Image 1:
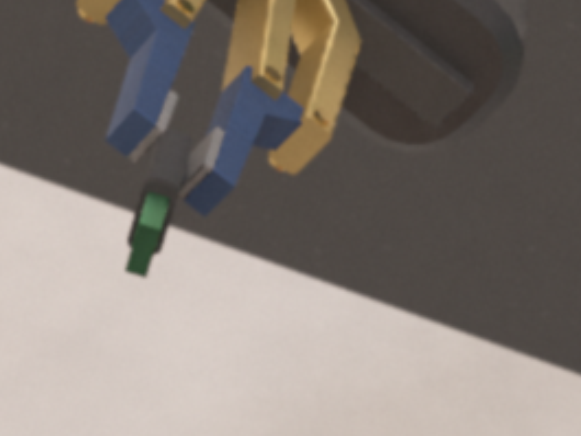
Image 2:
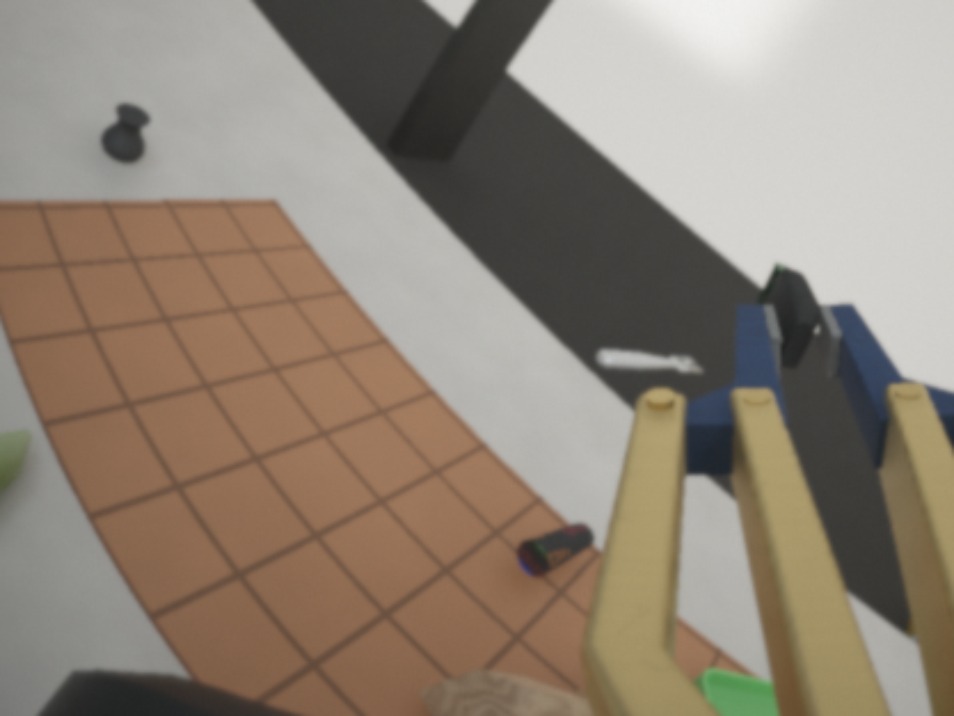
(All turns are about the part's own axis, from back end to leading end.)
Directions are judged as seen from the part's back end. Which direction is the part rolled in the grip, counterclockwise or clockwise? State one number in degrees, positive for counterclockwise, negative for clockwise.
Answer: -23

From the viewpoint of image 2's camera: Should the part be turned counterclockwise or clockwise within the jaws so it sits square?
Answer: counterclockwise

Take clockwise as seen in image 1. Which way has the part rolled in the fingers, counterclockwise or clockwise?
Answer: counterclockwise
